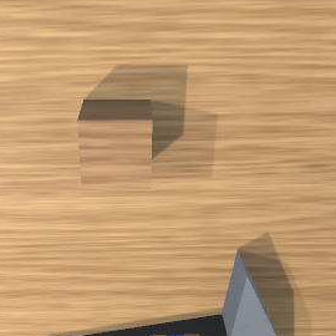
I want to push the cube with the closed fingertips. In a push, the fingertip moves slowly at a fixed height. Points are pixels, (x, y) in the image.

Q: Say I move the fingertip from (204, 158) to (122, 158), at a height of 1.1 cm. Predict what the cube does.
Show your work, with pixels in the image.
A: In the image, it goes mostly left.
The center of mass is at (116, 143). Projected to the push's height, it's at (116, 138).
The push's line passes below the center of mass.
Pushing left, below the center of mass, turns it clockwise.
Answer: It slides, and turns clockwise by about 40° (seen from above).
